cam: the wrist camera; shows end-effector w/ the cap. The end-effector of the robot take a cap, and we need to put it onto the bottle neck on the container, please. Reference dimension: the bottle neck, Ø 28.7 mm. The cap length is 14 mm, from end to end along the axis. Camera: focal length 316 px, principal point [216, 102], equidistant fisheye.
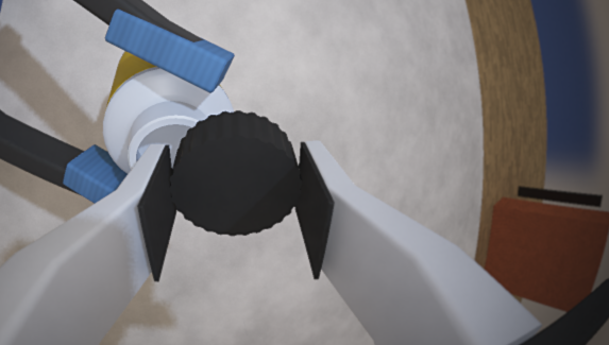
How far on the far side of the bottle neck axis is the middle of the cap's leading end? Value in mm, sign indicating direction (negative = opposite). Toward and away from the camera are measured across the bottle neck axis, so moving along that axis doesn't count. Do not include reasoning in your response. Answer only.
+5.4
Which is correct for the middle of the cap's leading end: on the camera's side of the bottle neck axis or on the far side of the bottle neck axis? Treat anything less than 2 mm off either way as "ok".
Far side
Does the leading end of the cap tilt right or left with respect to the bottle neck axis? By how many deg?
14° right
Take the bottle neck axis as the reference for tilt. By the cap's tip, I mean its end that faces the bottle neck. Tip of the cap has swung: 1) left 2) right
2
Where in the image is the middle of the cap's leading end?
[235, 163]
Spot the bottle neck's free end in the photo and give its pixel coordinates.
[174, 158]
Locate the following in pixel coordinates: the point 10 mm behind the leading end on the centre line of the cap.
[235, 184]
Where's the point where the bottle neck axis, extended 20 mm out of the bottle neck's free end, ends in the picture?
[182, 201]
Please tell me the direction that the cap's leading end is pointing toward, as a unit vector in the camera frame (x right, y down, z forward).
[0.04, -0.43, 0.90]
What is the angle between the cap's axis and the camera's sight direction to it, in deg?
36
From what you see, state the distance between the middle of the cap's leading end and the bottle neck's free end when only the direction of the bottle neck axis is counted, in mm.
4.6
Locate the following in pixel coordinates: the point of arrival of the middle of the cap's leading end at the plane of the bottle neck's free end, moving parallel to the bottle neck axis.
[231, 155]
